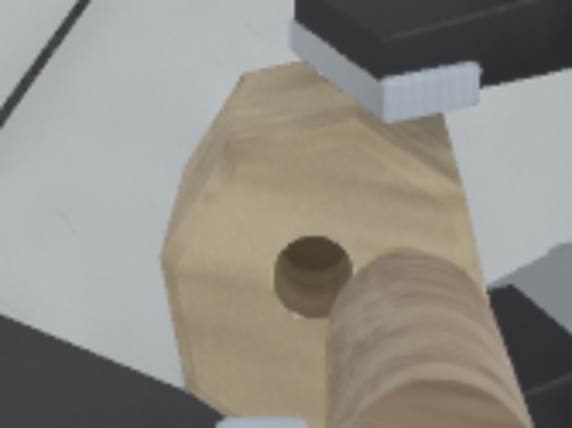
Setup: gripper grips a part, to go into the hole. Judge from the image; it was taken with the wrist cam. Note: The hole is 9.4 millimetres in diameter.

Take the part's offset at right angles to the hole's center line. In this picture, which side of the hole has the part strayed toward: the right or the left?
It has strayed toward the right.
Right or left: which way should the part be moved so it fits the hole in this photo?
left
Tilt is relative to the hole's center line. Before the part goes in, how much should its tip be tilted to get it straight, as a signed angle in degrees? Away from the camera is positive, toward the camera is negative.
-7°
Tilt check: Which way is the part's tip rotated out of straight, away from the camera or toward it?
The tip is rotated 7° away from the camera.
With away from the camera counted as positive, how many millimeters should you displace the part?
10 mm
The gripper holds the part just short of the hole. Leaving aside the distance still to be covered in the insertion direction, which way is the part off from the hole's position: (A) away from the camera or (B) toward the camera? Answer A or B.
B
